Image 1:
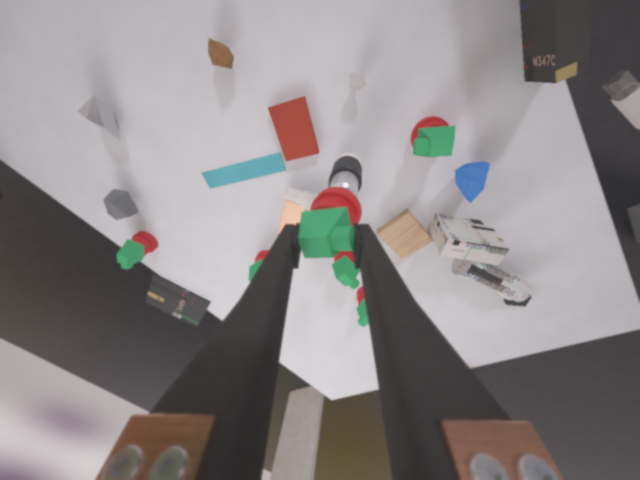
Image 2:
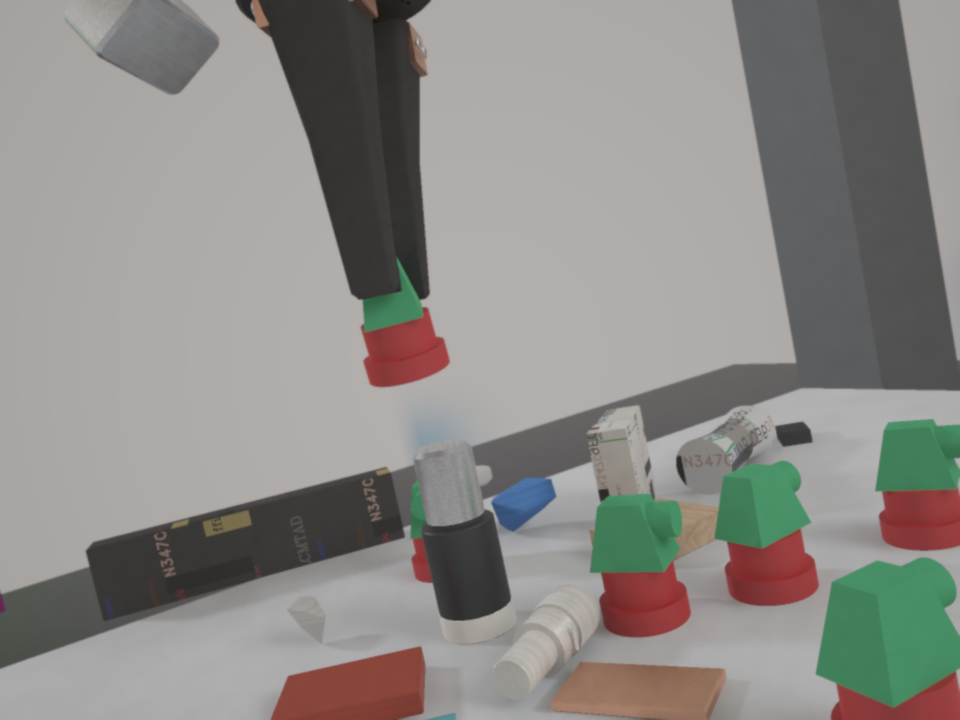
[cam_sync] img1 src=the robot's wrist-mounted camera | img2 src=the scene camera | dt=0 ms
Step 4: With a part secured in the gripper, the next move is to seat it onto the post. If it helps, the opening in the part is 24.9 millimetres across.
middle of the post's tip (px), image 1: (342, 198)
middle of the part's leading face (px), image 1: (337, 209)
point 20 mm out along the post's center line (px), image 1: (340, 210)
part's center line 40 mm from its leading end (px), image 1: (317, 243)
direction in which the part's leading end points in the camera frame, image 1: [0.31, -0.53, 0.79]
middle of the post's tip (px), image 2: (440, 445)
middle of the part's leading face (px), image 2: (410, 372)
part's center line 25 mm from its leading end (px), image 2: (392, 310)
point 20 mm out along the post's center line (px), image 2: (429, 395)
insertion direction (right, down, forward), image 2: [0.21, 0.97, 0.09]
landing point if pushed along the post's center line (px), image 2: (426, 448)
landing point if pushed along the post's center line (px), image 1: (341, 191)
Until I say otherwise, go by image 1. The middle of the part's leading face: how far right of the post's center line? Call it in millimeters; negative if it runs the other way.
-1.6
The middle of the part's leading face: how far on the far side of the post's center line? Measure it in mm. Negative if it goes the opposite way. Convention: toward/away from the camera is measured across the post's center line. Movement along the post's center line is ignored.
-5.2
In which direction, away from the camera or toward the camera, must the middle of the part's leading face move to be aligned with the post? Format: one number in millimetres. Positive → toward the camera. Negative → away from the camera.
-5.2
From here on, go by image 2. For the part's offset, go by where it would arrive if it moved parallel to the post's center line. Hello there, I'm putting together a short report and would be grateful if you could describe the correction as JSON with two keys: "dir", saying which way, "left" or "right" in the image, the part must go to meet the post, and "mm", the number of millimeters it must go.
{"dir": "right", "mm": 5.4}
